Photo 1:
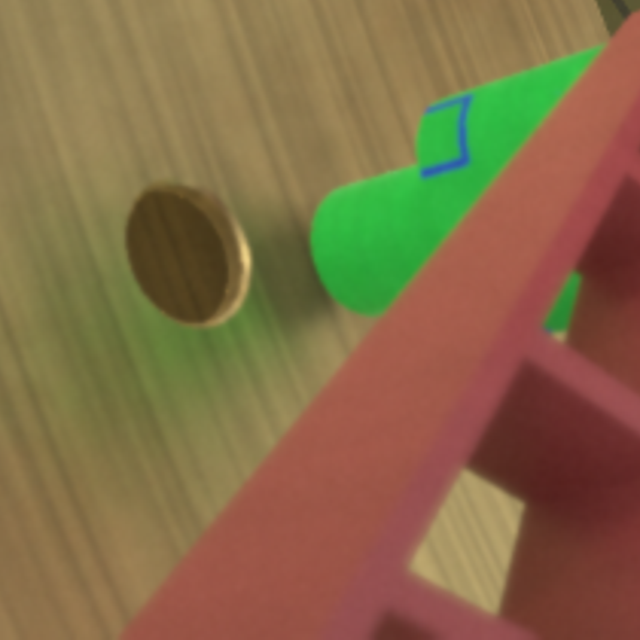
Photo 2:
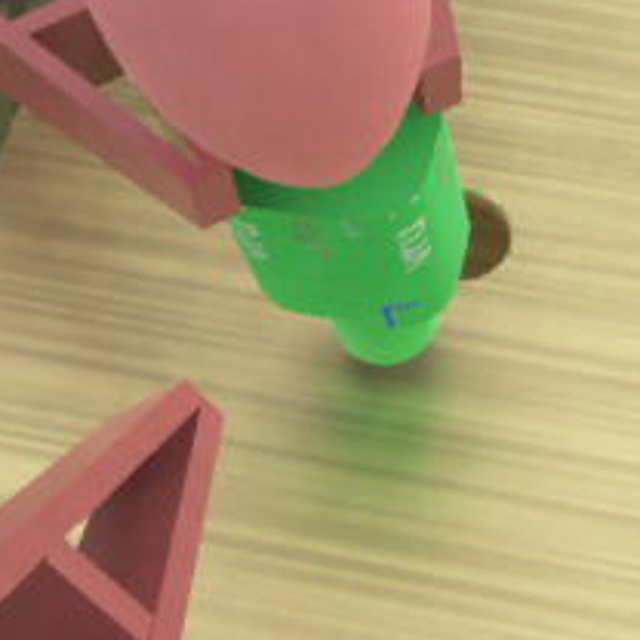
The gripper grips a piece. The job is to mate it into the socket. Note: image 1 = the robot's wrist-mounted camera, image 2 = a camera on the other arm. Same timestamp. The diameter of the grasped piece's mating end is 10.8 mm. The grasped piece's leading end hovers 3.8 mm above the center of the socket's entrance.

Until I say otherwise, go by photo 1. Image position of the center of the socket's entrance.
(188, 252)

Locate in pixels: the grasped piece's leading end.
(356, 252)

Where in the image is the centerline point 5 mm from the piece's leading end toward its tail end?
(401, 240)

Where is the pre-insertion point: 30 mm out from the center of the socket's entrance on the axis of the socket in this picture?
(455, 140)

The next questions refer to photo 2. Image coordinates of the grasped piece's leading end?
(387, 317)

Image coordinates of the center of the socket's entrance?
(458, 233)

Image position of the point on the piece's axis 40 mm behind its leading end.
(307, 97)

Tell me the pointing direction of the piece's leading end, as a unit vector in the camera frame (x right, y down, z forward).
[0.10, 0.39, 0.91]

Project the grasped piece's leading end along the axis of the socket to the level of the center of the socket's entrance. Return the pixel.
(390, 335)

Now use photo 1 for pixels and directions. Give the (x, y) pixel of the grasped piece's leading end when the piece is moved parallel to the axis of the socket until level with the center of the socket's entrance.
(326, 263)

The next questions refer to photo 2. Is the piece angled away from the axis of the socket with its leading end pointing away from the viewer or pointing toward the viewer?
Away

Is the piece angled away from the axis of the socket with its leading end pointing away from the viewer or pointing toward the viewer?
Away

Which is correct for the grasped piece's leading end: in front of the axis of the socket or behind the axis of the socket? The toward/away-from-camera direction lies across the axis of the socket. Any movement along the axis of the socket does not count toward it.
In front

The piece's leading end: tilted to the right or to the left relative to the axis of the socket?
Right

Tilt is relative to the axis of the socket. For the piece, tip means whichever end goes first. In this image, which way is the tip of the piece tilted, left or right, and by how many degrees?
Right, 5 degrees
